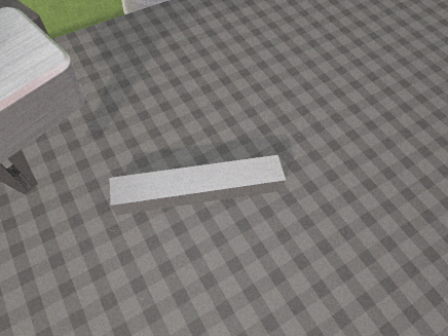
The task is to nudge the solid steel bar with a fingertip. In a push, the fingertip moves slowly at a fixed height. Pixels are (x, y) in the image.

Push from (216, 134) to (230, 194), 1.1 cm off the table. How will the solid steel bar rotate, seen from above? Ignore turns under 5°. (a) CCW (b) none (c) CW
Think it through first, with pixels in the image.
In the image, it goes mostly down.
The center of mass is at (197, 184).
The push's line passes right of the center of mass.
Pushing down, right of the center of mass, turns it clockwise.
Answer: c
